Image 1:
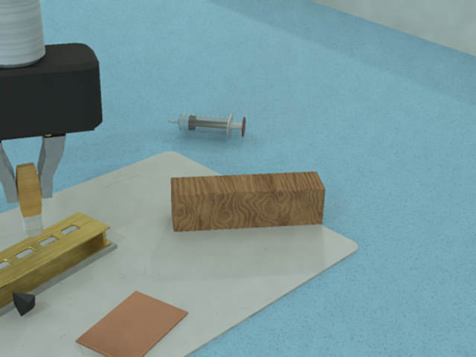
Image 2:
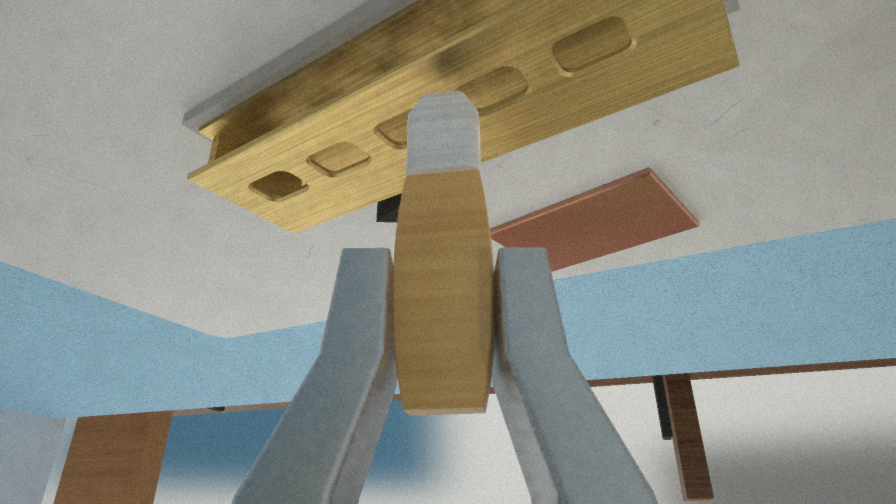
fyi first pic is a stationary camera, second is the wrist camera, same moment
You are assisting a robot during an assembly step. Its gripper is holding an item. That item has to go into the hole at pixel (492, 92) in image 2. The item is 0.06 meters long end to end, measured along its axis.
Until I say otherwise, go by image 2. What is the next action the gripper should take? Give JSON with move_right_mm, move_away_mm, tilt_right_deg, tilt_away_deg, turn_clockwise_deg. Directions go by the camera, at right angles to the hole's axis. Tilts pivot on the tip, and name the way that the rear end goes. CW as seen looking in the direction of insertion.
{"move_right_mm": 9.9, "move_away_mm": 3.5, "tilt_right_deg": 0, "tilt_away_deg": -1, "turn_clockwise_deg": -25}

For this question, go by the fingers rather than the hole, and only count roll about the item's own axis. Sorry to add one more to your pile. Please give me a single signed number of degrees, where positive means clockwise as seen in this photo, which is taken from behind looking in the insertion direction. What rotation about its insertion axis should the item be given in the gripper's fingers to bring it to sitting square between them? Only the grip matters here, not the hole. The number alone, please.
8.7

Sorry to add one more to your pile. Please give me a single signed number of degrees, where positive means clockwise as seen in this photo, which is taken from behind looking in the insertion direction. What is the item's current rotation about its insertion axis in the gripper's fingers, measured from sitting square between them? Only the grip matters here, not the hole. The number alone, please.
-8.7
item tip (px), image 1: (34, 234)
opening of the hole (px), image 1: (48, 240)
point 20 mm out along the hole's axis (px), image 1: (45, 218)
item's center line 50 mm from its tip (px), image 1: (27, 177)
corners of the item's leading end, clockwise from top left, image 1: (27, 234), (38, 231), (40, 235), (29, 238)
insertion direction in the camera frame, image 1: [-0.02, 0.88, 0.47]
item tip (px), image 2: (444, 102)
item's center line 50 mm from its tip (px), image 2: (445, 345)
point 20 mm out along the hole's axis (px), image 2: (496, 172)
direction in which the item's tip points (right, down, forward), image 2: [-0.01, -0.90, 0.44]
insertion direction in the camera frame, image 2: [-0.01, -0.89, 0.45]
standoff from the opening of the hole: 5.3 mm
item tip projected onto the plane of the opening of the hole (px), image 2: (444, 82)
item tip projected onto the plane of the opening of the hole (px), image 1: (34, 240)
